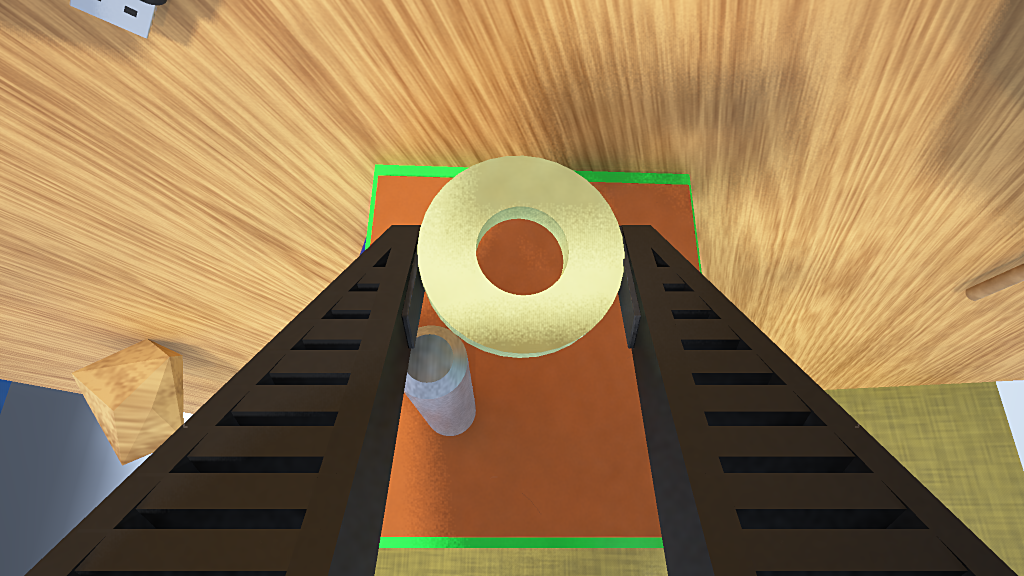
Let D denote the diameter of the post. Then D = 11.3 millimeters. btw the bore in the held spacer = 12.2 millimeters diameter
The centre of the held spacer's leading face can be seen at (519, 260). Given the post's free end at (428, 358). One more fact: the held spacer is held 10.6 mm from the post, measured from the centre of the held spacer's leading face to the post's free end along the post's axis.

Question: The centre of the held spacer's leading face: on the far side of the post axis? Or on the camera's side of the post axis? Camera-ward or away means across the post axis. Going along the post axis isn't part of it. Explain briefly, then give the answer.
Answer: Leading end at (519, 260), post at (428, 358)
Gap along the axis ≈ 10.6 mm
Pushed straight on, it lands at (516, 288)
Its miss has a component of 60.4 px away from the camera
Scale that way ≈ 6.29 px/mm
Offset = 60.4 / 6.29 = 9.6 mm
=> Far side
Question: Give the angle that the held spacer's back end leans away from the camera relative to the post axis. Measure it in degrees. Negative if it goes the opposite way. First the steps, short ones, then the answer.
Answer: If it were straight, the held spacer would be seen about 25° from end-on
It's seen about 18° from end-on
Its back end leans 25 - 18 = 7° towards the camera, so its leading end points away from the camera
=> -7
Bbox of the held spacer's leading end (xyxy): [420, 170, 615, 357]
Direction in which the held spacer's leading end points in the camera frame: [-0.09, 0.25, 0.96]
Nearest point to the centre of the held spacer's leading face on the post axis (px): (419, 337)
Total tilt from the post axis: 7°
